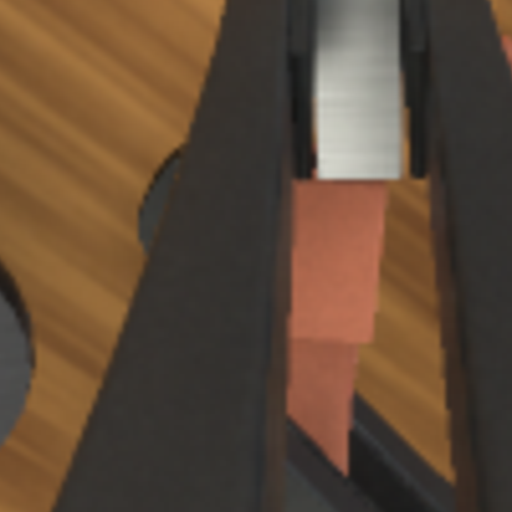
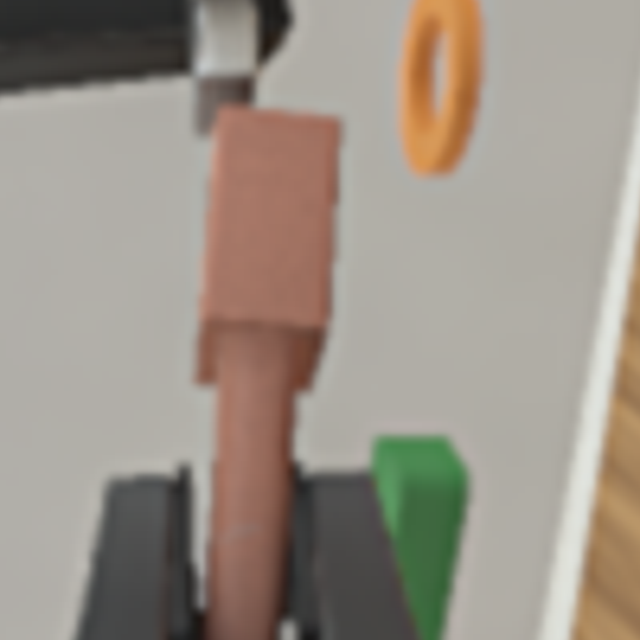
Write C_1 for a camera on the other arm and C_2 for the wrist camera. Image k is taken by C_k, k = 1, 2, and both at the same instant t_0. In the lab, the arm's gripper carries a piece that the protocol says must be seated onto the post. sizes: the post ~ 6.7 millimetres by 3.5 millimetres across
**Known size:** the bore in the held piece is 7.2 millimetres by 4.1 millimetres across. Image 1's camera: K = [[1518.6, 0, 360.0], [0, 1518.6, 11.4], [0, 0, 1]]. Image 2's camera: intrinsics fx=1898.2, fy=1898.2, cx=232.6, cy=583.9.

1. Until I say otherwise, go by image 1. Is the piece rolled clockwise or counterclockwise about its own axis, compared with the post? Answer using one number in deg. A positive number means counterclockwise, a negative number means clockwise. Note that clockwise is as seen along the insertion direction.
0
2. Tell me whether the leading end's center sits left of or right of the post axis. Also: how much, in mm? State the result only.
left, 3 mm
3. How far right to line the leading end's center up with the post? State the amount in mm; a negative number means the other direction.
+3
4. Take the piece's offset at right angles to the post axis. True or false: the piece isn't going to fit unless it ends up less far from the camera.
True
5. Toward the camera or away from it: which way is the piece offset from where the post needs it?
Away
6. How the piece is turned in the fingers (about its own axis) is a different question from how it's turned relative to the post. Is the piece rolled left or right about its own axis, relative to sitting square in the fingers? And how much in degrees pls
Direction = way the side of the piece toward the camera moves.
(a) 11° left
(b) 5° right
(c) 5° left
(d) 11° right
b
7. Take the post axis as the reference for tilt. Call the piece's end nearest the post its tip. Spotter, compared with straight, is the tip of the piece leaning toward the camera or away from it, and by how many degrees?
Away from the camera, 5°
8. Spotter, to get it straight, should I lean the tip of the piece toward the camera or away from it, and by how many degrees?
Toward the camera, 5°
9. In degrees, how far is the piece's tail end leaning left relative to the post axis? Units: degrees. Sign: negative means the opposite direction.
+6
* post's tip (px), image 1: [360, 167]
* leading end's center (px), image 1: [321, 159]
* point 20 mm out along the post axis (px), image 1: [364, 379]
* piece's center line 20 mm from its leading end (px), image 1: [303, 379]
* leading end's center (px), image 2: [273, 151]
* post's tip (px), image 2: [225, 106]
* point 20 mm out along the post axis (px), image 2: [238, 396]
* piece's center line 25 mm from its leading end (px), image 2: [248, 528]
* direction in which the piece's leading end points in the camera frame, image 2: [0.07, -0.96, 0.28]
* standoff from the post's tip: 1 mm
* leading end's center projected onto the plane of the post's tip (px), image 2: [272, 137]
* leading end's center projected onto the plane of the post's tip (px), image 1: [321, 149]
